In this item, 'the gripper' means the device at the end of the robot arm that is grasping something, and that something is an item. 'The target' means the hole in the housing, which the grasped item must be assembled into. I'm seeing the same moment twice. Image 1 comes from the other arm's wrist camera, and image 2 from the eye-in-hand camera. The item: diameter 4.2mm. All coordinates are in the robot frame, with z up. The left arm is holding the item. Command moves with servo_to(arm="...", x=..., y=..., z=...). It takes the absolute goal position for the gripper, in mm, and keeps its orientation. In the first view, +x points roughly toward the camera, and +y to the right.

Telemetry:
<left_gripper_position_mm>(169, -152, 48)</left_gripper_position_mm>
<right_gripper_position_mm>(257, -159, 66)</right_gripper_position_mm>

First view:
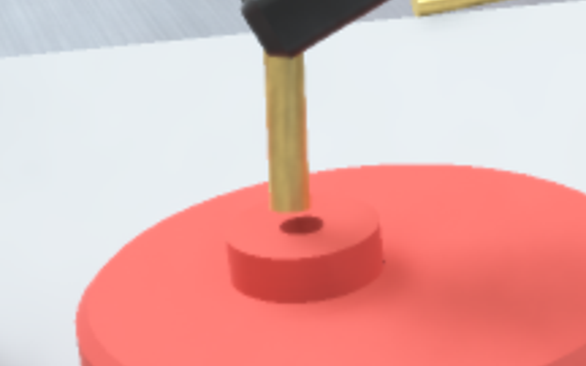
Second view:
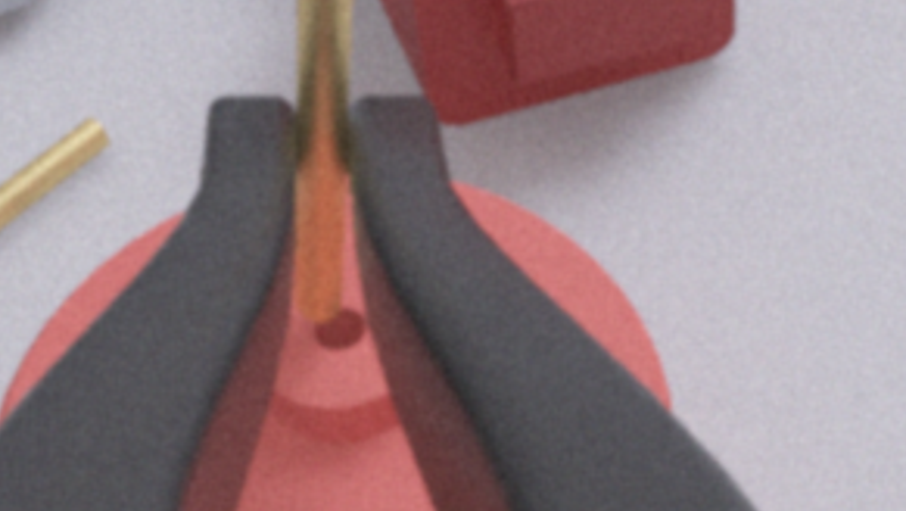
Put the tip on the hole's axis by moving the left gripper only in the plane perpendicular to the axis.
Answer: servo_to(arm="left", x=168, y=-151, z=48)
